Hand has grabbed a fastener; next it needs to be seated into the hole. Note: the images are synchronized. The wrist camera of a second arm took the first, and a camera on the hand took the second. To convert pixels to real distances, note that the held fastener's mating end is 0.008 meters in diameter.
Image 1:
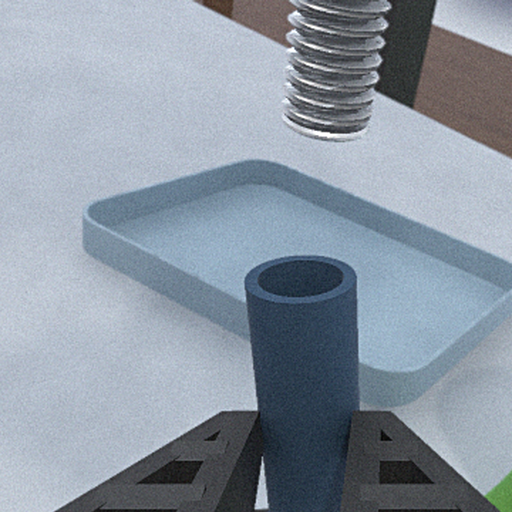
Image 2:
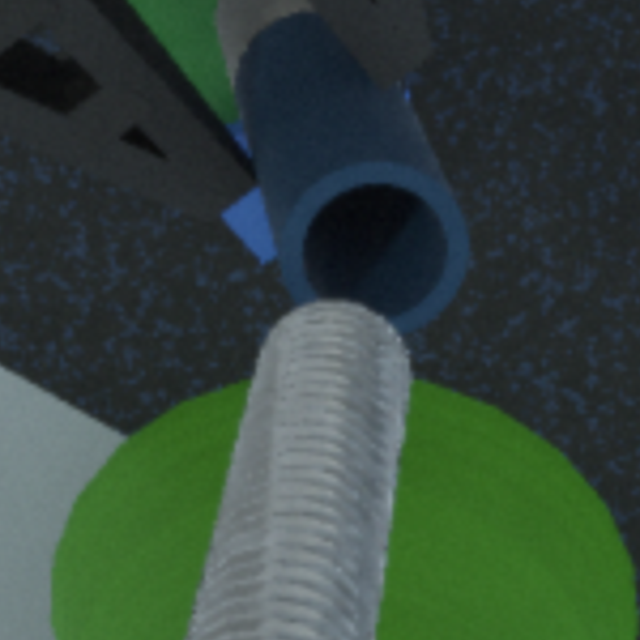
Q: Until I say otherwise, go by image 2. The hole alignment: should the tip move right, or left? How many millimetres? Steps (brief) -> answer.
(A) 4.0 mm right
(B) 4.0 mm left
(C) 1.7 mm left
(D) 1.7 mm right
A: Tip at [336, 366], hole at [375, 253]
Gap along the axis ≈ 15.8 mm
Pushed straight in, it lands at [303, 252]
Its miss has a component of 68.5 px left
Scale that way ≈ 17.21 px/mm
Offset = 68.5 / 17.21 = 4.0 mm
Answer: A
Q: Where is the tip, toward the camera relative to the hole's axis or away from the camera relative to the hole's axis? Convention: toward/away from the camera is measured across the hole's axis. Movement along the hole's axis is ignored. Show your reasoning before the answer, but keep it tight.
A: Image 2: tip at [336, 366], hole at [375, 253]
Image 1: tip at [324, 124], hole at [300, 277]
Let g be the gap along the axis, d the offset away from image 2's camera, and s the offset to the right in image 2
s ≈ -4.0 mm
In image 2 it looks 4.8 mm out along the axis: 0.39 g + 0.92 d + 0.03 s = 4.8
In image 1 it looks 13.0 mm out along the axis: 0.9 g + 0.38 d + 0.2 s = 13.0
Solving: g = 15.9 mm, d = -1.4 mm
Answer: toward
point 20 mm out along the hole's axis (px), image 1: [287, 67]
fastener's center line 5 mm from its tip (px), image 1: [332, 66]
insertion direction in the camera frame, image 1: [0.00, 0.86, 0.50]
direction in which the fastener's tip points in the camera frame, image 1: [-0.18, 0.79, 0.59]
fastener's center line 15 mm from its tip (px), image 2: [308, 505]
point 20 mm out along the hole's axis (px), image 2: [428, 399]
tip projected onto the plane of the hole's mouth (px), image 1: [331, 289]
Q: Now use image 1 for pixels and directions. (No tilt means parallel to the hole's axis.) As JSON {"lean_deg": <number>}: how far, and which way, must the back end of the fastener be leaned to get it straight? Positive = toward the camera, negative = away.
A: {"lean_deg": -7}
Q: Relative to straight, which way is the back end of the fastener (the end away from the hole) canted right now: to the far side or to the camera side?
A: Camera side
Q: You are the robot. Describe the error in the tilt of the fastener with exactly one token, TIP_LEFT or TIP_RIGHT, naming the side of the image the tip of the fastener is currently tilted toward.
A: TIP_LEFT
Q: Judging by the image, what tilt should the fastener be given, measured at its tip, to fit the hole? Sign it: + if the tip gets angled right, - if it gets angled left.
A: 9°
